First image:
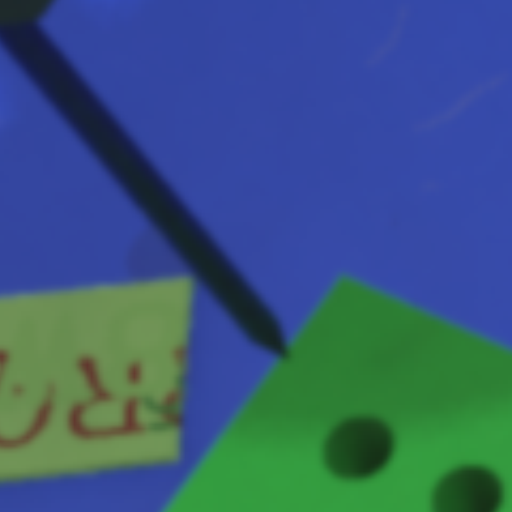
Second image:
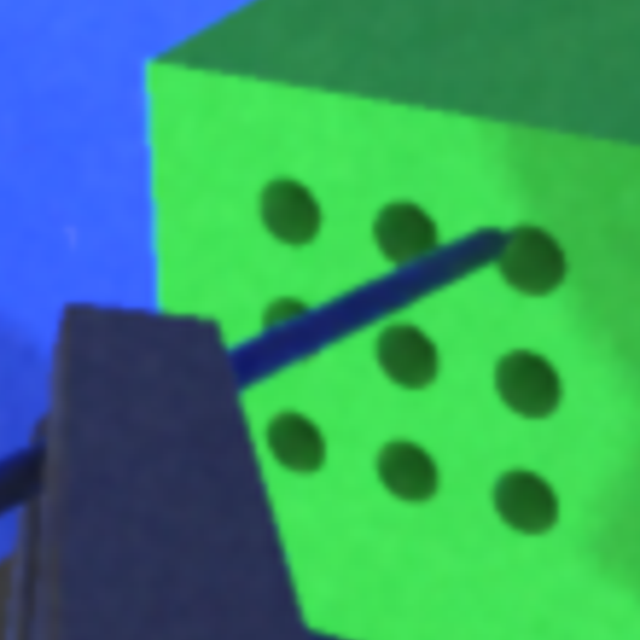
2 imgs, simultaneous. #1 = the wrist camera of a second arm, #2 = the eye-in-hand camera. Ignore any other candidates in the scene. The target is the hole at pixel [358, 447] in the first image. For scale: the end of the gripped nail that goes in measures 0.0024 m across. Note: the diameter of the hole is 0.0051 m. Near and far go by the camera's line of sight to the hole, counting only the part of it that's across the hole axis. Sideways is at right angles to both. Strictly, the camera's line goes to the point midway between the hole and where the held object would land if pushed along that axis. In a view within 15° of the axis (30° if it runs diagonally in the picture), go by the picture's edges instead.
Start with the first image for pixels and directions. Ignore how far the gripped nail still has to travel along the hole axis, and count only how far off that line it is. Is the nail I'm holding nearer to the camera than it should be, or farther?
It's farther than it should be.
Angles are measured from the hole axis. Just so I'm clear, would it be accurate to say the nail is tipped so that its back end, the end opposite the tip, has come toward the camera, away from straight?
No
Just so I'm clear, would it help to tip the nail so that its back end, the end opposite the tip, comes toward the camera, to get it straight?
Yes
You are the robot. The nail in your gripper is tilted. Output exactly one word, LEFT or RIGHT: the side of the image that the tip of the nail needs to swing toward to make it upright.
LEFT
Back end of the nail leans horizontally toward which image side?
Left
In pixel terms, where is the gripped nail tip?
[287, 358]
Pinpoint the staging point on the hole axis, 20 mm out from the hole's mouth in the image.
[268, 316]
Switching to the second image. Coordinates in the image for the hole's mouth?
[530, 260]
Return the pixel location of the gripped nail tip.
[511, 232]
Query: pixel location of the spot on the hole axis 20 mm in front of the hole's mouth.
[377, 386]
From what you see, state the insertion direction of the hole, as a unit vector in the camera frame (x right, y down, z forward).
[0.61, -0.43, 0.67]
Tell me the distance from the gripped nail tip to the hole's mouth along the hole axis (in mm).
6.5
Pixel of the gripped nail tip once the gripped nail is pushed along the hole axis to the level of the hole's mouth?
[558, 195]
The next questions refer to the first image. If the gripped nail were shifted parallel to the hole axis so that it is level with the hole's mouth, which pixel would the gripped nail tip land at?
[315, 398]
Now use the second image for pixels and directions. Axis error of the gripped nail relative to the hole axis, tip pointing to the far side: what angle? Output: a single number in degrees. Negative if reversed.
7.7
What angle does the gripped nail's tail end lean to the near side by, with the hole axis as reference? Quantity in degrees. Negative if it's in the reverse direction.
7.7
